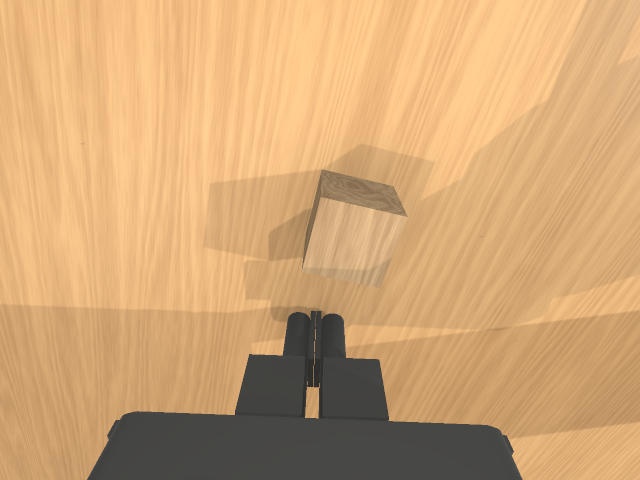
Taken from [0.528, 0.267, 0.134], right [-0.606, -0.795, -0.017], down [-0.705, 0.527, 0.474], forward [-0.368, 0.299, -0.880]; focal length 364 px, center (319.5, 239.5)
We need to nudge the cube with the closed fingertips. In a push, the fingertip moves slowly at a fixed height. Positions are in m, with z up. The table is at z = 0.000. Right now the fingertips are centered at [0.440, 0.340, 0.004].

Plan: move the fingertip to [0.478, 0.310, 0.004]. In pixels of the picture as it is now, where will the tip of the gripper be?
[317, 232]

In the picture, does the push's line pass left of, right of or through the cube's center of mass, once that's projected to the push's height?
Left of it

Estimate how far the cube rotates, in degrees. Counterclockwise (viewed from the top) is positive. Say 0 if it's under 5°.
-12
